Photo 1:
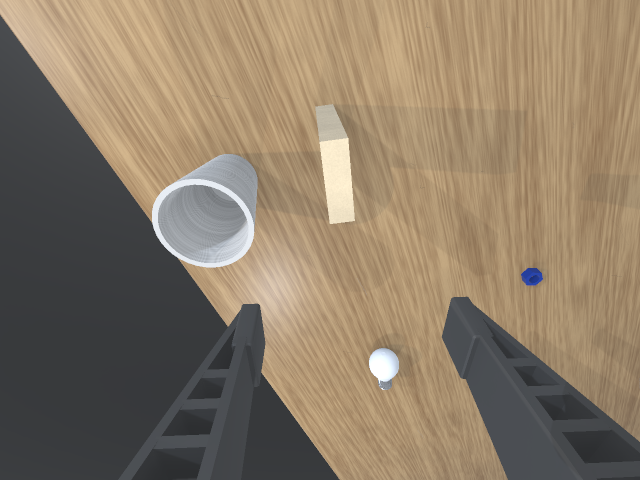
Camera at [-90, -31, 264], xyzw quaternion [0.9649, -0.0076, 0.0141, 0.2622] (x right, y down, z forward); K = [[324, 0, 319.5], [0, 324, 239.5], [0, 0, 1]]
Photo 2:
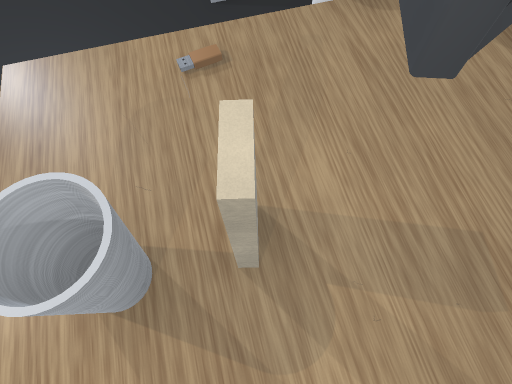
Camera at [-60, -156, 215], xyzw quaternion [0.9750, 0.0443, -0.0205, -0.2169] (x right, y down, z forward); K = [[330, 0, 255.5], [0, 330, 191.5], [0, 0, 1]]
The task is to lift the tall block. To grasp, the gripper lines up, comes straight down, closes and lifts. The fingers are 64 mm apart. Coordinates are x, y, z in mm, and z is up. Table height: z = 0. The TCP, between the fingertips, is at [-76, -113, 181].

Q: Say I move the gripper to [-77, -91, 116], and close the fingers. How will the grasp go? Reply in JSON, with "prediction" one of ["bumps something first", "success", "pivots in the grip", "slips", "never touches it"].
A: {"prediction": "never touches it"}

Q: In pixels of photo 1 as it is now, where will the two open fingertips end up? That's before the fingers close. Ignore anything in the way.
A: [272, 194] and [403, 191]

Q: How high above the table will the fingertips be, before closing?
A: 116 mm

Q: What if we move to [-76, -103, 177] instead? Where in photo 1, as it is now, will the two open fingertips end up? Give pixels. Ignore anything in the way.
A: [261, 294] and [446, 288]

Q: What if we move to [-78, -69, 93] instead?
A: [271, 138] and [395, 135]

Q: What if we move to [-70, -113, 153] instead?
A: [285, 275] and [435, 270]

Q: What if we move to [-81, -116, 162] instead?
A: [255, 296] and [413, 290]
